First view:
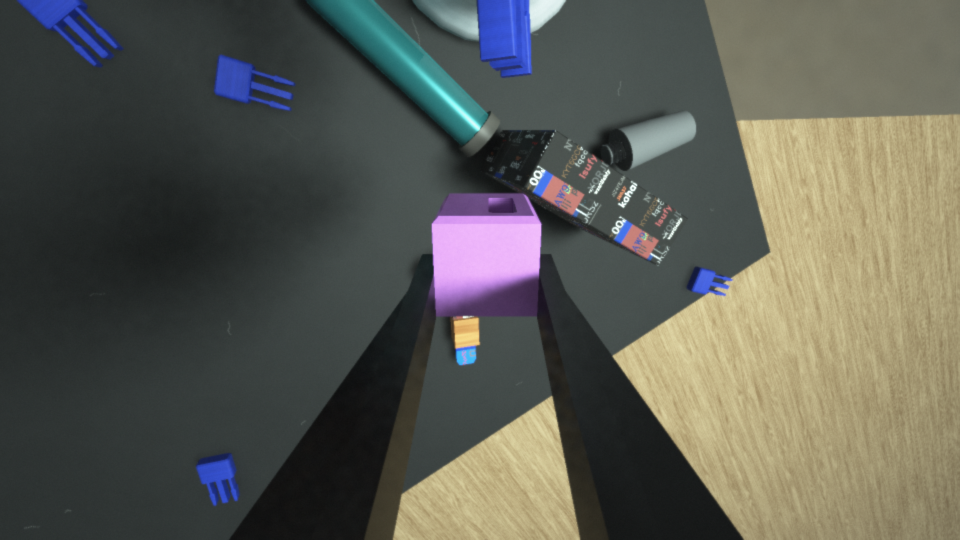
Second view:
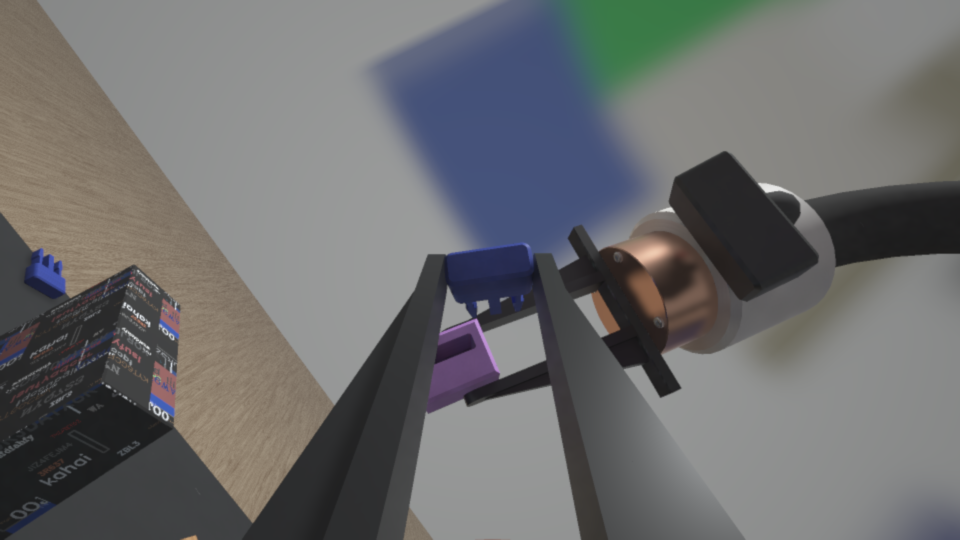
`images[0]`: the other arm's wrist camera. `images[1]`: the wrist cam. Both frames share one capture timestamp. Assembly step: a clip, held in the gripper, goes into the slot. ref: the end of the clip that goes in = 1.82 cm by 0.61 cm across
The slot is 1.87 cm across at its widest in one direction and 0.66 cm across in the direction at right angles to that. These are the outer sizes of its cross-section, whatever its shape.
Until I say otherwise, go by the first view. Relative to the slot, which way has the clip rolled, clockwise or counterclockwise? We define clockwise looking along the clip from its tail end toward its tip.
Clockwise

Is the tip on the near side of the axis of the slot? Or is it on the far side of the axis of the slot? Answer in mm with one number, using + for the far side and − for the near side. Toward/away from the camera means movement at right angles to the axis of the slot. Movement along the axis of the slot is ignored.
-17.2
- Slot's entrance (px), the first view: (501, 204)
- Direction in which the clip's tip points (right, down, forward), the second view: [0.06, 0.35, 0.93]
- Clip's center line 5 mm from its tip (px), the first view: (506, 38)
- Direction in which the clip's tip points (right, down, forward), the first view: [0.05, 0.97, 0.23]
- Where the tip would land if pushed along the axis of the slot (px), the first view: (505, 220)
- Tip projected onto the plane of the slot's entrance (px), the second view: (491, 331)

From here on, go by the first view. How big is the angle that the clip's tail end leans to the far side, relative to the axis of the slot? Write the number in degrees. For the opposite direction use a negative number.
6

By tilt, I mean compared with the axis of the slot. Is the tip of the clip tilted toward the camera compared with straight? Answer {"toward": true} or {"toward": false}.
{"toward": true}

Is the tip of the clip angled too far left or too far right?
Too far right

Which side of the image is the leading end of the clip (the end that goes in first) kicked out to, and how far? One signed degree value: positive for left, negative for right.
-3°
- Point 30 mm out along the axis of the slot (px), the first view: (503, 72)
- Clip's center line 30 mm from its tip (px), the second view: (490, 275)
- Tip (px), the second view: (494, 305)
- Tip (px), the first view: (508, 68)
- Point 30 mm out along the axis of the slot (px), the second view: (446, 324)

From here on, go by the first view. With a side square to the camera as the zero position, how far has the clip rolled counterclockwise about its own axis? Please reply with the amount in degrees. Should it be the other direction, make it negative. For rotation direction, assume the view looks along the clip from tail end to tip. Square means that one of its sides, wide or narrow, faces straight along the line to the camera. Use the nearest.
-12
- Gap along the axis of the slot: 29.2 mm
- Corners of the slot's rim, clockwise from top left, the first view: (488, 197), (512, 197), (517, 212), (488, 212)

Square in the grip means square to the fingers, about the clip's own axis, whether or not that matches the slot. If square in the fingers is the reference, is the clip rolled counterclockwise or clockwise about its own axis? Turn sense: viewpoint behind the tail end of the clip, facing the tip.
Counterclockwise
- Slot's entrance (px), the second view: (451, 348)
